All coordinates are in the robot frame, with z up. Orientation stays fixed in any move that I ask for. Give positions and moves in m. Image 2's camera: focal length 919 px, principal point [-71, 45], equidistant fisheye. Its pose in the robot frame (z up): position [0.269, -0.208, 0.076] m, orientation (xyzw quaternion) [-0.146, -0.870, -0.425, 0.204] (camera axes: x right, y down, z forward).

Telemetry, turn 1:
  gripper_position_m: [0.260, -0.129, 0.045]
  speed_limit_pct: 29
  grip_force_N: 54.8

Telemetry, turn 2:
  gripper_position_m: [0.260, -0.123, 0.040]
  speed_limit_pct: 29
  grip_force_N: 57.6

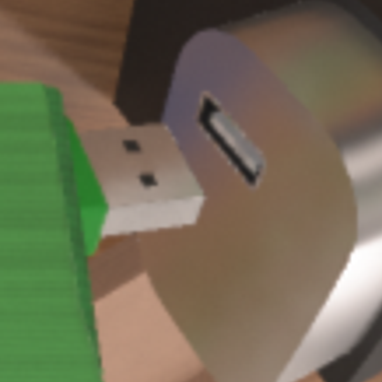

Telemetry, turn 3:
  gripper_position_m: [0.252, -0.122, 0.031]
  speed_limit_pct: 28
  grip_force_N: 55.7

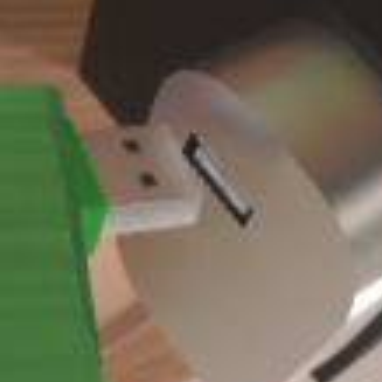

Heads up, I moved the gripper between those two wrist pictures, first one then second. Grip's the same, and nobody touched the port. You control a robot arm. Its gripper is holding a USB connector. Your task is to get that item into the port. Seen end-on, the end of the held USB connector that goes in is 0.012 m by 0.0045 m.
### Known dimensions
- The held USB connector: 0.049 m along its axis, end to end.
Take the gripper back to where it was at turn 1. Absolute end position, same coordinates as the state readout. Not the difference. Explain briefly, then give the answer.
Now at [0.252, -0.122, 0.031]
Move by [0.008, -0.007, 0.014]
x: 0.252 + 0.008 = 0.260
y: -0.122 - 0.007 = -0.129
z: 0.031 + 0.014 = 0.045
Final answer: [0.260, -0.129, 0.045]
